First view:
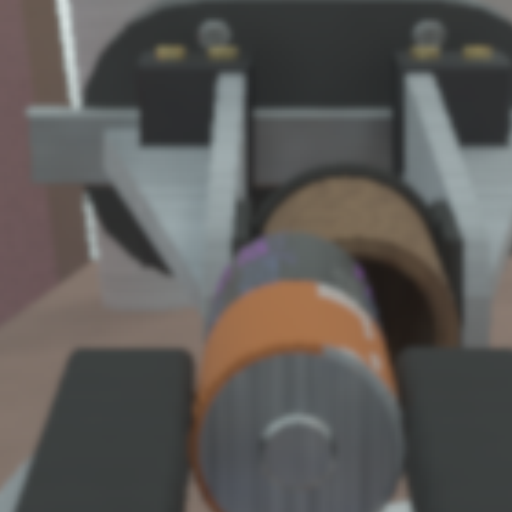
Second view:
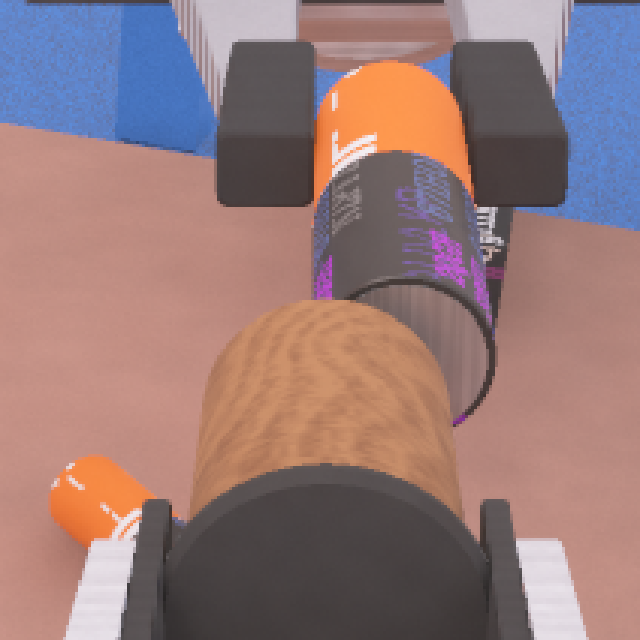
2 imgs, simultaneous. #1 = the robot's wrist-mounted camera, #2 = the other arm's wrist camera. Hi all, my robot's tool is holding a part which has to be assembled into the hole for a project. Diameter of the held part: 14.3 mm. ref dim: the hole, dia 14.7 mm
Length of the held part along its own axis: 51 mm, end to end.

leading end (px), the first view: (292, 309)
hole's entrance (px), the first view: (356, 336)
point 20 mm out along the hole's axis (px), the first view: (366, 398)
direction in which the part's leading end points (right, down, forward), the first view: [0.00, -0.20, 0.98]
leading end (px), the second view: (403, 362)
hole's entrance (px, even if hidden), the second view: (326, 414)
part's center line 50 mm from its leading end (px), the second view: (388, 131)
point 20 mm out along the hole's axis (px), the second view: (326, 316)
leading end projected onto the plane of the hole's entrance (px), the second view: (404, 375)
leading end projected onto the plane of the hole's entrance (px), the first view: (291, 303)

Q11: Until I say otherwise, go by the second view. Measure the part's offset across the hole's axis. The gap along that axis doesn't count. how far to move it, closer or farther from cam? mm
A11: farther, 3 mm

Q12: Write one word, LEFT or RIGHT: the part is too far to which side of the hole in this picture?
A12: RIGHT

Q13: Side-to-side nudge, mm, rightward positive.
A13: -6 mm

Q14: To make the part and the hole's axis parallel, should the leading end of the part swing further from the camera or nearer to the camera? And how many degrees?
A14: nearer, 3 degrees

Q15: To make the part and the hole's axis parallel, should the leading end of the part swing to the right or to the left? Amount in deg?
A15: 0 degrees
